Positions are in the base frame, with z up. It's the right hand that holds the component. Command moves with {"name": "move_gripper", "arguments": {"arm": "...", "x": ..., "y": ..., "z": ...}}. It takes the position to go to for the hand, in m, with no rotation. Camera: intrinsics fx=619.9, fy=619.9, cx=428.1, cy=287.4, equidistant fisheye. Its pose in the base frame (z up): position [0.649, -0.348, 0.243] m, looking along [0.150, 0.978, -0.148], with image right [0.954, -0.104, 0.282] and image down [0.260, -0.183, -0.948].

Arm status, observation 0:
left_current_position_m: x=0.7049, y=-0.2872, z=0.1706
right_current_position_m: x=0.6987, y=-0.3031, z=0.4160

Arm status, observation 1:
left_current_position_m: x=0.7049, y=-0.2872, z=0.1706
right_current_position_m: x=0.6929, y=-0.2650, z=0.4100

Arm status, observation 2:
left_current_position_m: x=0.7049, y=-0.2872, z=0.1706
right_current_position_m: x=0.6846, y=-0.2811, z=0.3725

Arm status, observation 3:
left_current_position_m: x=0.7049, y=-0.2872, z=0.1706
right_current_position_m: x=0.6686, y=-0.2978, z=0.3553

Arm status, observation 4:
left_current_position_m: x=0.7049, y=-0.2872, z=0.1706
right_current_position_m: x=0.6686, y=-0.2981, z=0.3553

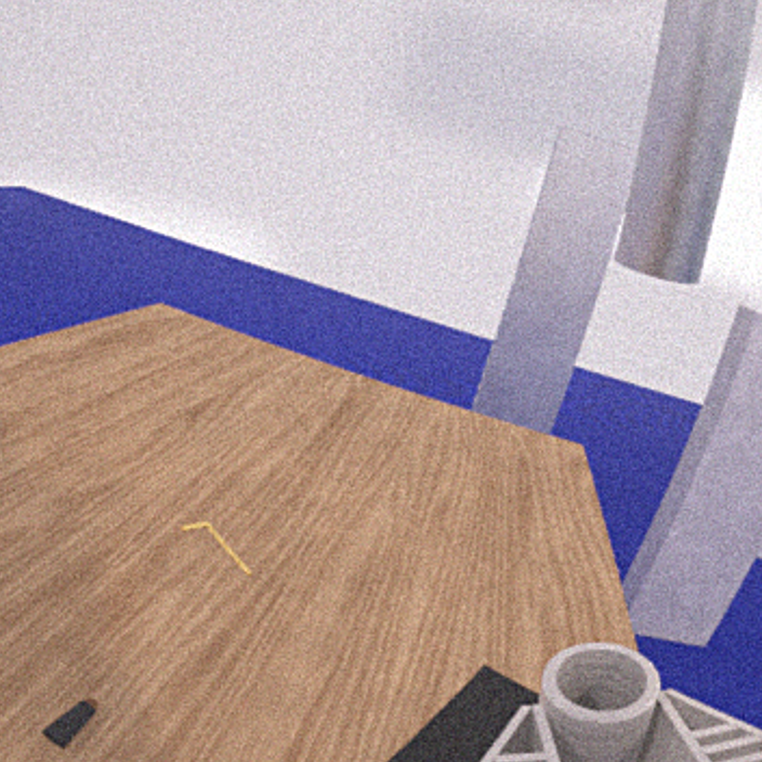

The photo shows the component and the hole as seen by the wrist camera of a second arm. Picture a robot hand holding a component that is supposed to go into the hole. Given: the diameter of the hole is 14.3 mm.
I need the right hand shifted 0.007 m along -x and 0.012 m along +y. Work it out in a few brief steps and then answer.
Now at x=0.6686, y=-0.2981, z=0.3553
Move by x=-0.0070, y=0.0120, z=0.0000
x: 0.6686 - 0.0070 = 0.6616
y: -0.2981 + 0.0120 = -0.2861
z: 0.3553 + 0.0000 = 0.3553
=> {"name": "move_gripper", "arguments": {"arm": "right", "x": 0.6616, "y": -0.2861, "z": 0.3553}}
